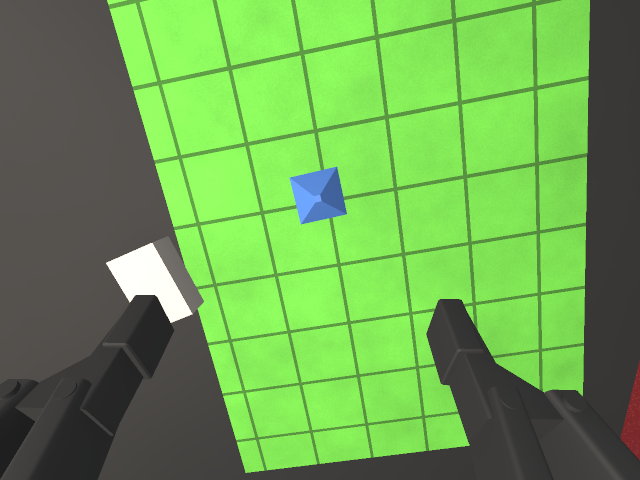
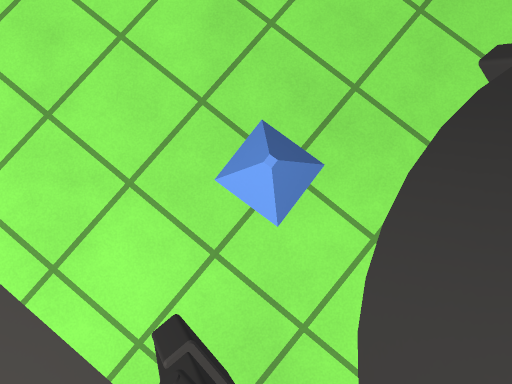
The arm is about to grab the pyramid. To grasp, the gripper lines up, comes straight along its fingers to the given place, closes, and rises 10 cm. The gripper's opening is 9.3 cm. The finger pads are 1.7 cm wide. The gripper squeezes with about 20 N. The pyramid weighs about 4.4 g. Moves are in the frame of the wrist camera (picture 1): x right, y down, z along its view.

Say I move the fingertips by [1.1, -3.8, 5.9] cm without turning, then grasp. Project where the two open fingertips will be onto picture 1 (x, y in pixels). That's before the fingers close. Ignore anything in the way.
[241, 218] and [410, 219]

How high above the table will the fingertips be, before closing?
1.4 cm

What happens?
The fingers miss it, and close on air.
